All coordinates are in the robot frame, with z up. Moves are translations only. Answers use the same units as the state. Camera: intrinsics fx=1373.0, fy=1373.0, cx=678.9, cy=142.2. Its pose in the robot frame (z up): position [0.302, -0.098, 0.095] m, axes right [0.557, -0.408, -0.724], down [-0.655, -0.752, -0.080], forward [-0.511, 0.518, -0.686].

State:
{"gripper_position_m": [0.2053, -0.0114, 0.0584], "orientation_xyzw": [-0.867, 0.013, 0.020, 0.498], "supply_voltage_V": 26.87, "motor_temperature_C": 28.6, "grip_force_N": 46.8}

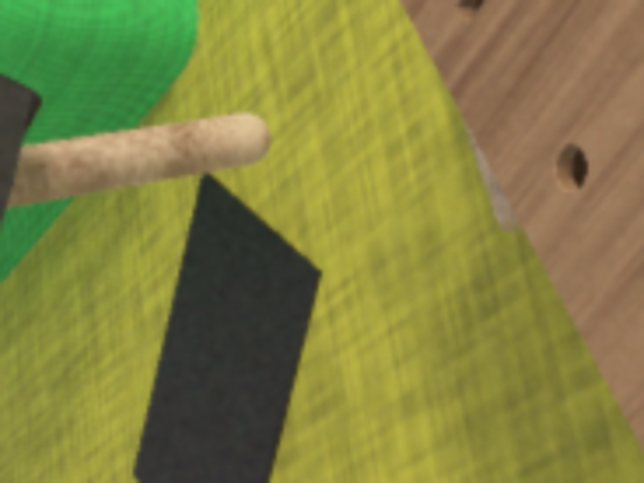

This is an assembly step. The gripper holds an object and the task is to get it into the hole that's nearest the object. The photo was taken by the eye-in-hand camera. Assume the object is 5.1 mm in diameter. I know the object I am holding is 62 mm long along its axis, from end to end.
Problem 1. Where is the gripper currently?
[0.2053, -0.0114, 0.0584]
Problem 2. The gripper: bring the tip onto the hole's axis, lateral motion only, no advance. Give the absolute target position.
[0.2021, -0.0133, 0.0582]
